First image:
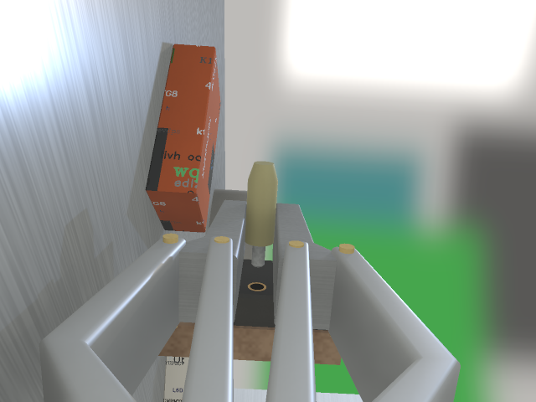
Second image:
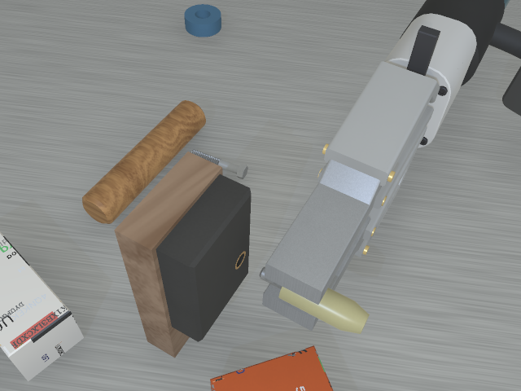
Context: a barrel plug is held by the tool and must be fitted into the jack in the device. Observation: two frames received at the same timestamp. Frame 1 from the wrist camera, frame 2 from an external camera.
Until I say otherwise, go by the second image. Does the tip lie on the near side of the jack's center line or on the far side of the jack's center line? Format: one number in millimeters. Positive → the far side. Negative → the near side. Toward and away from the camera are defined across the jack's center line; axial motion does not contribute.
0.2
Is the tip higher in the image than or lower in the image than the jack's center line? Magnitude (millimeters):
lower, 0.1 mm
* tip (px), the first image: [257, 265]
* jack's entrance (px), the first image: [257, 286]
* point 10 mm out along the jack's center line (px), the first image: [258, 265]
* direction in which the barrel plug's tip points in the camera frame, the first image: [-0.06, 0.96, 0.26]
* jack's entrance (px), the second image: [240, 260]
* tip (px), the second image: [261, 271]
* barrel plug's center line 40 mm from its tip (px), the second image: [355, 319]
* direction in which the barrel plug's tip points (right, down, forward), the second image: [-0.87, -0.40, 0.29]
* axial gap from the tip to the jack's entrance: 9.9 mm
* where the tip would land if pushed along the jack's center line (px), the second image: [240, 260]
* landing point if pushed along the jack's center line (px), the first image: [256, 286]
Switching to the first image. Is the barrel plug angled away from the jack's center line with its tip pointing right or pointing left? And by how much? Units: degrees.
0.0°
